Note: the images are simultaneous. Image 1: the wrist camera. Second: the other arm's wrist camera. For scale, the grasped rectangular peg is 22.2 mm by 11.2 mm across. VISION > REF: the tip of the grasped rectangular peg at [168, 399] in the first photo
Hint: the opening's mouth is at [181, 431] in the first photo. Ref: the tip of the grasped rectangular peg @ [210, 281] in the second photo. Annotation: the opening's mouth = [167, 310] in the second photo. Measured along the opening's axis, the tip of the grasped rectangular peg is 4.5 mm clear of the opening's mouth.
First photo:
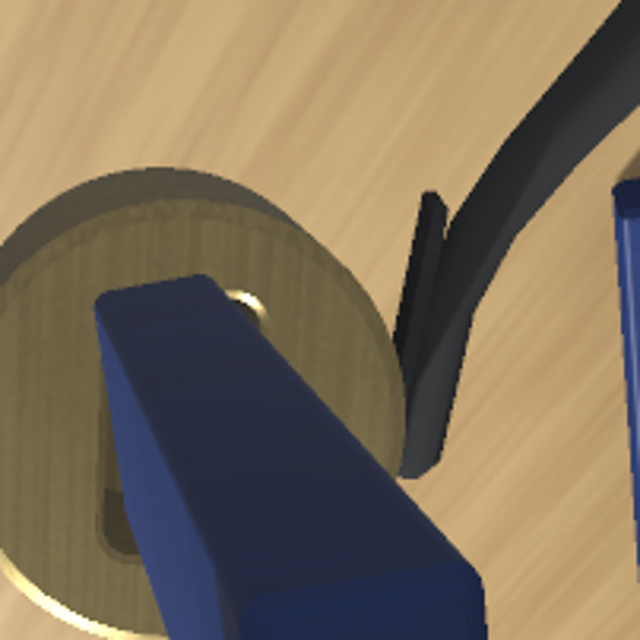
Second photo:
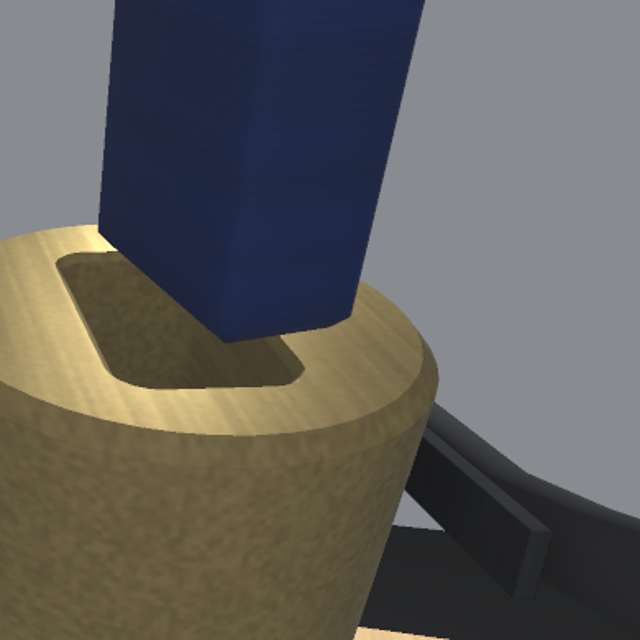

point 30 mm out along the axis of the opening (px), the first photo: [211, 515]
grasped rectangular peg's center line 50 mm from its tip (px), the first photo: [250, 552]
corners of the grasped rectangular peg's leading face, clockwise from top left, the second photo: [109, 243], [199, 231], [332, 327], [224, 343]
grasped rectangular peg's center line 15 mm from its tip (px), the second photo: [238, 91]
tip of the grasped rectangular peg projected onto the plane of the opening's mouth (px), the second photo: [201, 331]
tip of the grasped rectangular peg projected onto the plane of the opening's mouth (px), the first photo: [165, 389]
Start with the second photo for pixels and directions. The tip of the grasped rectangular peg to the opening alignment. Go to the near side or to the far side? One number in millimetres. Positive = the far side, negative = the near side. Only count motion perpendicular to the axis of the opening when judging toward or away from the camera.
3
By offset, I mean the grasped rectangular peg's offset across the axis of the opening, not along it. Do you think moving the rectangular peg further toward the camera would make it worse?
Yes
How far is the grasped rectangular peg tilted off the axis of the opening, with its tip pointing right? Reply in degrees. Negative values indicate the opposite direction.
2
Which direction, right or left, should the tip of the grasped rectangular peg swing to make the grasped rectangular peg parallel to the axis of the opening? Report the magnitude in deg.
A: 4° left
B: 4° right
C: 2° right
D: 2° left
D
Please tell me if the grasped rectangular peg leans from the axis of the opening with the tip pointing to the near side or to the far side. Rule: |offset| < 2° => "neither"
neither
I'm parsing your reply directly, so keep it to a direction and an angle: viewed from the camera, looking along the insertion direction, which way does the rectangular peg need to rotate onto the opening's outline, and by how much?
clockwise 11°
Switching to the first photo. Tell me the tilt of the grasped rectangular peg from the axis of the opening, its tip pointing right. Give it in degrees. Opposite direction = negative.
-2
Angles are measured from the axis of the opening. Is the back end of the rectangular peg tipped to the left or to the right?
right
